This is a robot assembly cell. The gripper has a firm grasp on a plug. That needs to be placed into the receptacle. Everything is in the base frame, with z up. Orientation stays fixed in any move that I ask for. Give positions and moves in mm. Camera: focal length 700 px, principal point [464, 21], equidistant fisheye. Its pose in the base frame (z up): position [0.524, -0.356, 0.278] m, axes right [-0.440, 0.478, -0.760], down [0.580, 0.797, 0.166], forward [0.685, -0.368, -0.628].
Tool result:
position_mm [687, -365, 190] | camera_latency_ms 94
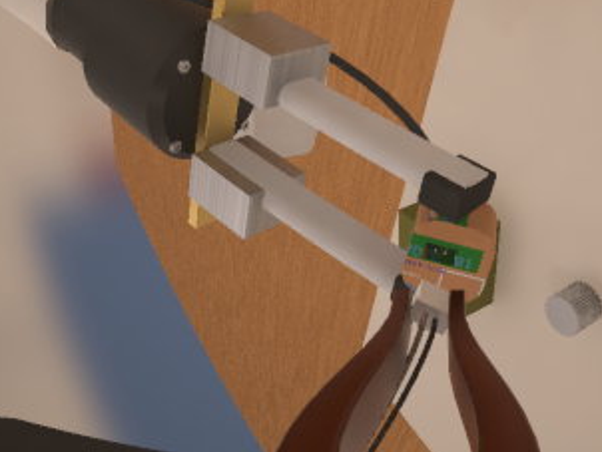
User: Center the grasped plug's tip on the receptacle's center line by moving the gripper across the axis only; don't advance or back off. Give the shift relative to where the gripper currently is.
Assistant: [0, 0, 0]
